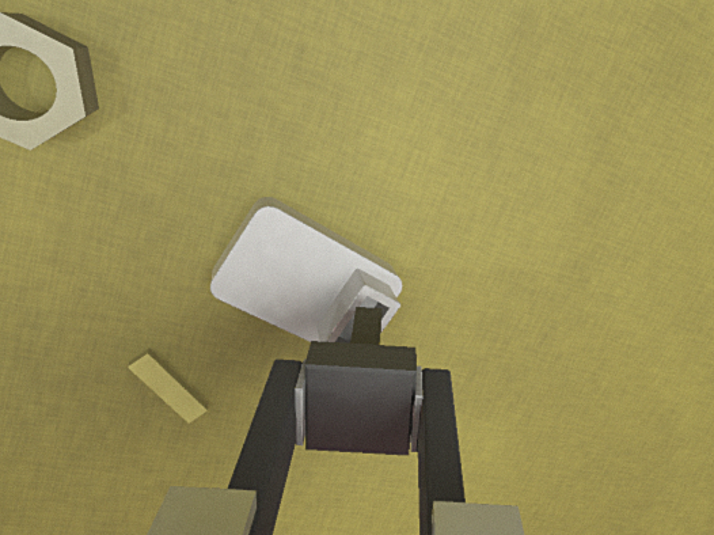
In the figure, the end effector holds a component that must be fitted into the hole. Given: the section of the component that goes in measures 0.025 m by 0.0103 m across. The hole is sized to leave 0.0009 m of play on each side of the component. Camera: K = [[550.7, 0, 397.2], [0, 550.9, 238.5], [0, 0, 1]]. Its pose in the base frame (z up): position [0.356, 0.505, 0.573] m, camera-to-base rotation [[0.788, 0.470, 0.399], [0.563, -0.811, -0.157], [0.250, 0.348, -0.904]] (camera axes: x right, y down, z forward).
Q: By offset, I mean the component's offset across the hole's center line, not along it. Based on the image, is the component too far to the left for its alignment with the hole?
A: No
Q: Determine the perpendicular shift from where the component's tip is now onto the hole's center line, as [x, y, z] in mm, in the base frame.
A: [2.5, -4.2, 0.0]
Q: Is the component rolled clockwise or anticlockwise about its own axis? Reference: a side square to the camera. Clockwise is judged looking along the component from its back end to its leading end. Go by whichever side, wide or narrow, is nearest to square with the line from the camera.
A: Anticlockwise
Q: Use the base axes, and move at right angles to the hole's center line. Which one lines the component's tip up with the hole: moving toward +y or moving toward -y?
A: -y
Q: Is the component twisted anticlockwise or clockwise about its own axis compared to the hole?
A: Anticlockwise
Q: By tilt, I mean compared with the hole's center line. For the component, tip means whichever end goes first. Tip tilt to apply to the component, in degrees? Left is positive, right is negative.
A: +15°
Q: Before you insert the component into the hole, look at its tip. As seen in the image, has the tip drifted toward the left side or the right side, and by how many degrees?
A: The right side, 15 degrees
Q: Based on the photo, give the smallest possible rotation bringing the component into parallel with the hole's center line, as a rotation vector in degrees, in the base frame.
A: [-11, 11, 0]
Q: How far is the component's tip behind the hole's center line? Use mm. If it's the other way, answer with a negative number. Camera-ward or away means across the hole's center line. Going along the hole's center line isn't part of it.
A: -4.5
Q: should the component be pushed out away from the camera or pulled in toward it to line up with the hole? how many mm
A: pushed out away from the camera, 4.5 mm
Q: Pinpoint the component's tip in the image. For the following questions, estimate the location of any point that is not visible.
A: (368, 332)
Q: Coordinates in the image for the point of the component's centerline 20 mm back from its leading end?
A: (364, 363)
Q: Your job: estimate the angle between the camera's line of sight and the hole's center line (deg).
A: 32°
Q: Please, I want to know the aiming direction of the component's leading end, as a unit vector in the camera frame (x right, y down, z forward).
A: [0.02, -0.40, 0.92]
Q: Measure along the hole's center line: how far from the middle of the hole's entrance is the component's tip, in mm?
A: 13.6 mm
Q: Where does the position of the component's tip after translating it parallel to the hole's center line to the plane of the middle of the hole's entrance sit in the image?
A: (361, 316)
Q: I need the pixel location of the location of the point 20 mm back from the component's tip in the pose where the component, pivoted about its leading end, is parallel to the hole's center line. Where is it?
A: (379, 360)
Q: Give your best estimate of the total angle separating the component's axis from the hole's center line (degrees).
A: 16°
